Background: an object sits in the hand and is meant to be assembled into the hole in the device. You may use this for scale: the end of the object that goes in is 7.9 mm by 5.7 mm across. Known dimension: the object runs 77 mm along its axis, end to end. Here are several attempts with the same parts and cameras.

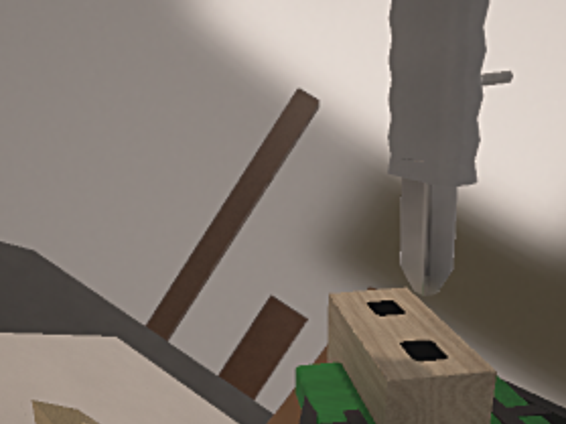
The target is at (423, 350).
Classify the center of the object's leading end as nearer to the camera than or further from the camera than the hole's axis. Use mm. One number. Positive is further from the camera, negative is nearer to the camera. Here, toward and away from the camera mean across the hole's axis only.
-3

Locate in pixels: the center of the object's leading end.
(424, 291)

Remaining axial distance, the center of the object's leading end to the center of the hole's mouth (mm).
12 mm

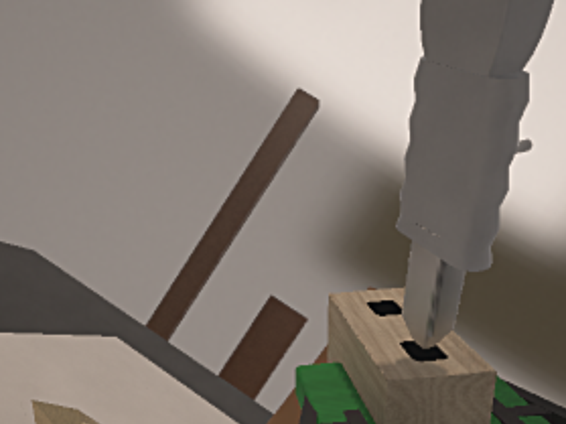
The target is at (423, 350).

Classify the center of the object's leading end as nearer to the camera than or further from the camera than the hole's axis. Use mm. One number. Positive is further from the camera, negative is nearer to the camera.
-3

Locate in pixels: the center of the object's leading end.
(423, 341)

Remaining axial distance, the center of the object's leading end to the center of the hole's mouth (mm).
3 mm

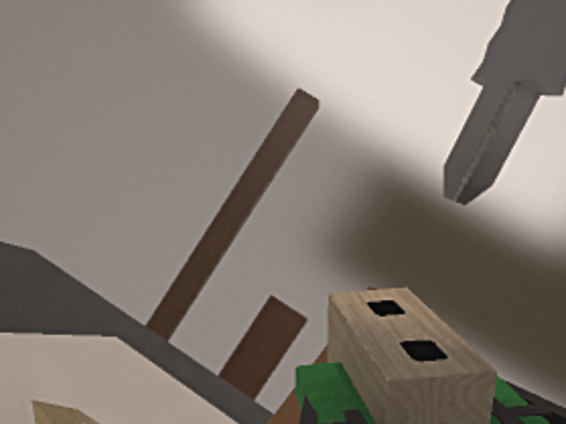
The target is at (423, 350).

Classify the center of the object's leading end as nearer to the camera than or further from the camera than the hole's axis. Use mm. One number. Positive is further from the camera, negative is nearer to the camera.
3

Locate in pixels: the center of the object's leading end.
(454, 201)

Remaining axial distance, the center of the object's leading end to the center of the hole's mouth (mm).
26 mm

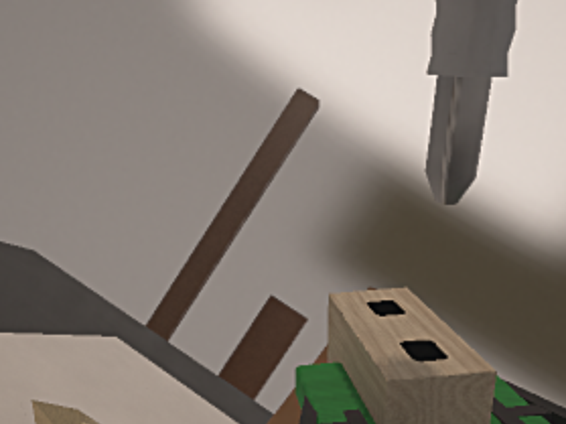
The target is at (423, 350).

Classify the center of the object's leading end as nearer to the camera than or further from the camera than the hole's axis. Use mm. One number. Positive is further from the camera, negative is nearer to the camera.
1

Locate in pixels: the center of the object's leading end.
(446, 202)

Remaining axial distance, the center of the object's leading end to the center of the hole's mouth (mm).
26 mm

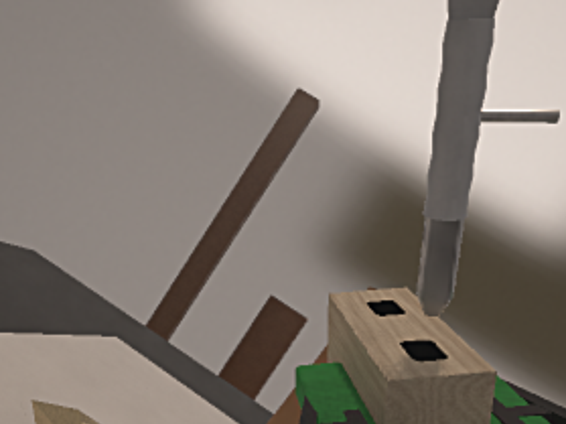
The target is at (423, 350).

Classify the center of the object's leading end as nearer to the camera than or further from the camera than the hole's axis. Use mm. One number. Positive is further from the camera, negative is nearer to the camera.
-2

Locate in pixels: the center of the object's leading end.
(432, 311)

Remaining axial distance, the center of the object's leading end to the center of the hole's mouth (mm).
8 mm

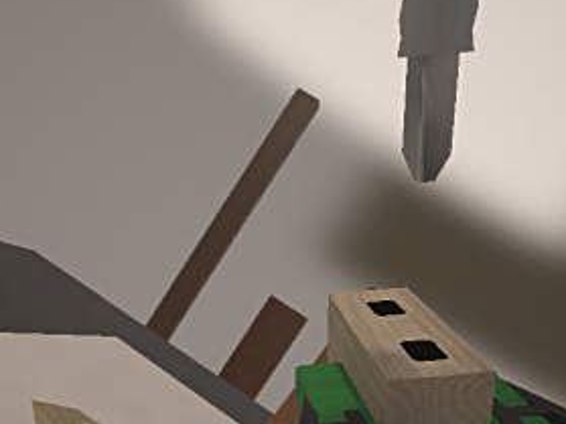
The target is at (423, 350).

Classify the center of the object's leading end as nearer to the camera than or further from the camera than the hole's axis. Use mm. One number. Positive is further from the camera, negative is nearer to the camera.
3

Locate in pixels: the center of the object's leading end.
(424, 180)

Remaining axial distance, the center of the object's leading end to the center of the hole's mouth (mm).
29 mm

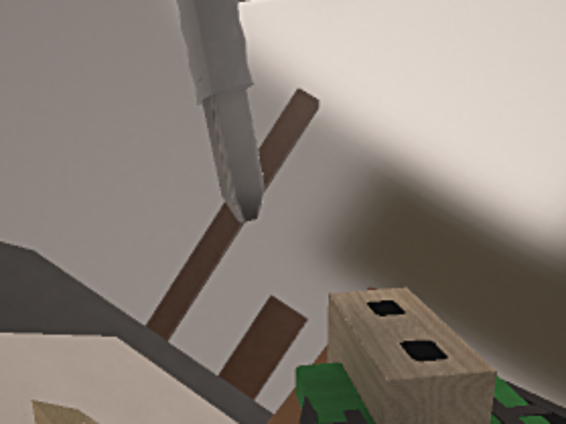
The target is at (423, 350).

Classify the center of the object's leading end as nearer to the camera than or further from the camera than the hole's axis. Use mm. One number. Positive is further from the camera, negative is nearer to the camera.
-8

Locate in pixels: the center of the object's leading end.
(248, 220)

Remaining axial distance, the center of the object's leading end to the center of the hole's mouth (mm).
26 mm

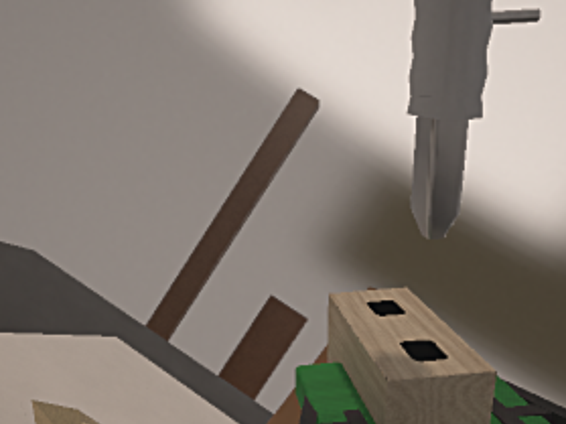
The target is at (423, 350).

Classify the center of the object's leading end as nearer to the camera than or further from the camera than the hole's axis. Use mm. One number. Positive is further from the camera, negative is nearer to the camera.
0

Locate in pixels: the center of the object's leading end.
(432, 236)

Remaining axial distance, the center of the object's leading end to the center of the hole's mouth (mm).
21 mm
